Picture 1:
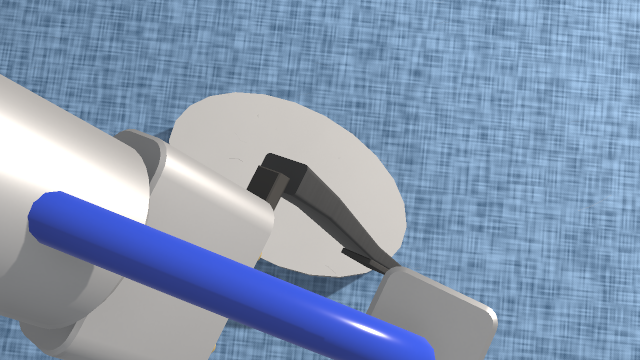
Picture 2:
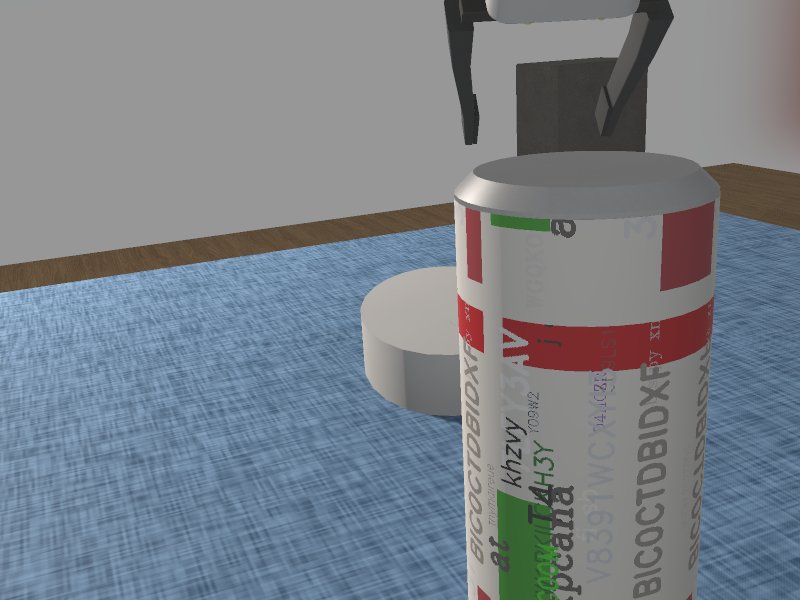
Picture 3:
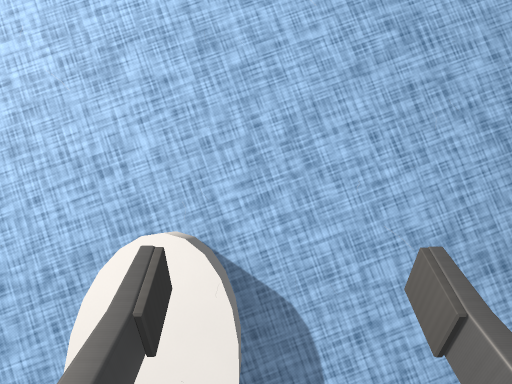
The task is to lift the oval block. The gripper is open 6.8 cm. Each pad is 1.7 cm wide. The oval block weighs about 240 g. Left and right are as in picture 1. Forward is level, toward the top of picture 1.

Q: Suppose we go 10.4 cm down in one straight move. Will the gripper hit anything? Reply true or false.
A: true
